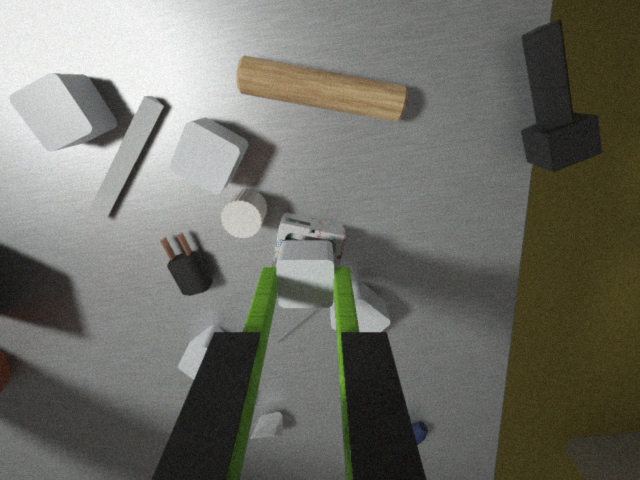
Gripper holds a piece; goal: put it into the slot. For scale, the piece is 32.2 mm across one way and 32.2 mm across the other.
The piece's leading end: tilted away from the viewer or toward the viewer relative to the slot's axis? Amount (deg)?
0 degrees
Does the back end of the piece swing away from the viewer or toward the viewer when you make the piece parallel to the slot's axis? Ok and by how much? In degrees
0 degrees
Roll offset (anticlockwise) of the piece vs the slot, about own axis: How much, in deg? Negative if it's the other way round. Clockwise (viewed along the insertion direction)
13
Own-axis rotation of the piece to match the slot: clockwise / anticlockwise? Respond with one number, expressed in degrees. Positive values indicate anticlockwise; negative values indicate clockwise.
-13
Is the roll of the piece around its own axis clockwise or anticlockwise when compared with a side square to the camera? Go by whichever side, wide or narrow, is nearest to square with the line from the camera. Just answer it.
anticlockwise
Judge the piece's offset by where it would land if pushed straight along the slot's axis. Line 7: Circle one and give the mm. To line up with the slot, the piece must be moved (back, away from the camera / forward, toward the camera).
Back, away from the camera, 2.3 mm
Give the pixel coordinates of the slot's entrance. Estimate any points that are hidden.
(306, 259)
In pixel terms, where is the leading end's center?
(307, 263)
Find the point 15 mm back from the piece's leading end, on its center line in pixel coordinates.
(306, 275)
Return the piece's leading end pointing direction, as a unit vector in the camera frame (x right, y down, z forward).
[0.00, -0.42, 0.91]
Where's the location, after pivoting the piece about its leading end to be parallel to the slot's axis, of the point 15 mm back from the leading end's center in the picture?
(306, 275)
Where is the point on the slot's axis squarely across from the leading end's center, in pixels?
(306, 266)
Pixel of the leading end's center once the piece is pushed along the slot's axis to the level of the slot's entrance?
(307, 256)
